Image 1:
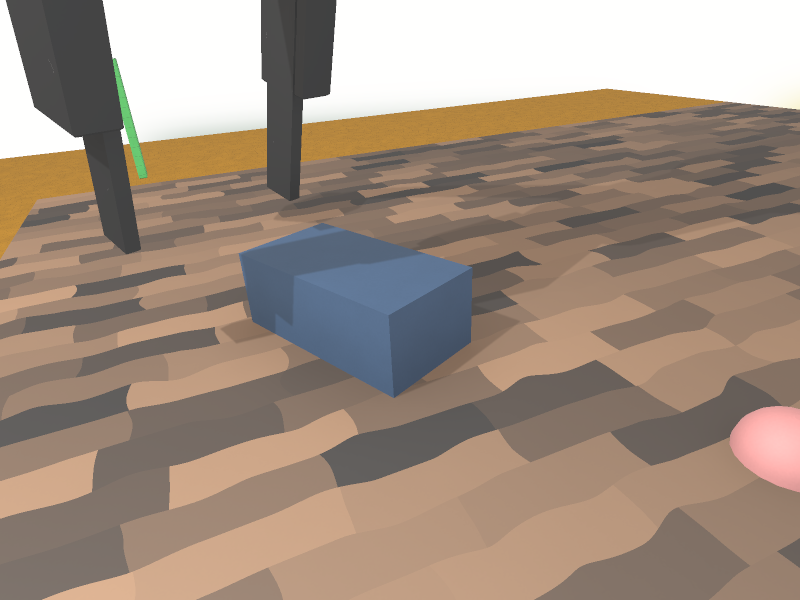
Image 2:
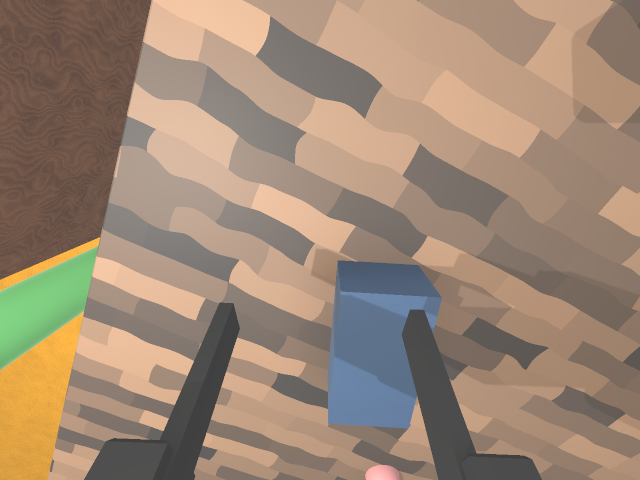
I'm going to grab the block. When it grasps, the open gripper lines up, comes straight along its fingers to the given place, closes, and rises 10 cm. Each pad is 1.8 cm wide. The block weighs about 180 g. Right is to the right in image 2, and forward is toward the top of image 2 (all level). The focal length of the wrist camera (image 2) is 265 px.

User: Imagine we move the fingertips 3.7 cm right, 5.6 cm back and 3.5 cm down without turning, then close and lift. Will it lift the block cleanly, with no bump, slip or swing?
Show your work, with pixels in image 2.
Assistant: Open fingertips: (321, 355) and (438, 359)
Their height above the table: 2.6 cm
Way in: clear.
The fingers overlap it by 1.6 cm from their tips.
Width at the pads: 5.3 cm
Once gripped, the pads press on it head-on.
Weight: about 180 g
Center of mass: (373, 344)
The pads can hold that.
Answer: Yes
